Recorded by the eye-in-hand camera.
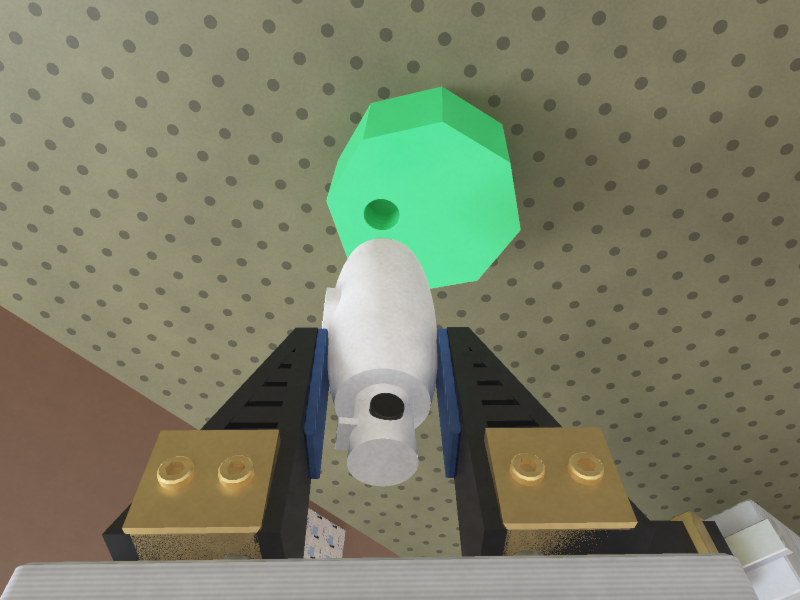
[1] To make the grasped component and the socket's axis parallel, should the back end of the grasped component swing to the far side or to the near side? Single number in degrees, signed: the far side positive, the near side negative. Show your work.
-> Leading end at (382, 250)
50 mm back along its center line: (382, 384)
If it were straight, that would be at (364, 395)
The difference has a component of 12.3 px to the near side
At about 3.6 px/mm, that's 12.3 / 3.6 = 3.4 mm
Its back end leans asin(3.4 / 50) = 4° that way, so its leading end points to the far side
Answer: 4
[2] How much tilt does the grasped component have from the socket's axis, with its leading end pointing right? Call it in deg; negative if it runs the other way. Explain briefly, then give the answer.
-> Leading end at (382, 250)
50 mm back along its center line: (382, 384)
If it were straight, that would be at (364, 395)
The difference has a component of 16.8 px right
At about 5.24 px/mm, that's 16.8 / 5.24 = 3.2 mm
Its back end leans asin(3.2 / 50) = 4° that way, so its leading end points left
Answer: -4
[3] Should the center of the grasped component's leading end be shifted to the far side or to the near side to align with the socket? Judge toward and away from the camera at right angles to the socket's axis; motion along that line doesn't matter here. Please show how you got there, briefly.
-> Leading end at (382, 250), socket at (381, 215)
Gap along the axis ≈ 25.7 mm
Pushed straight in, it lands at (388, 200)
Its miss has a component of 15.1 px to the near side
Scale that way ≈ 2.99 px/mm
Offset = 15.1 / 2.99 = 5.1 mm
Answer: Far side
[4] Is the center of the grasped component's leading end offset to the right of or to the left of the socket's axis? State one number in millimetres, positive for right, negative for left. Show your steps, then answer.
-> Leading end at (382, 250), socket at (381, 215)
Gap along the axis ≈ 25.7 mm
Pushed straight in, it lands at (388, 200)
Its miss has a component of 5.0 px right
Scale that way ≈ 3.43 px/mm
Offset = 5.0 / 3.43 = 1.5 mm
Answer: 1.5
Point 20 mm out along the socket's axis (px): (376, 253)
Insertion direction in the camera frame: [0.05, -0.62, 0.78]
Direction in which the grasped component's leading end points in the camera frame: [-0.02, -0.57, 0.82]
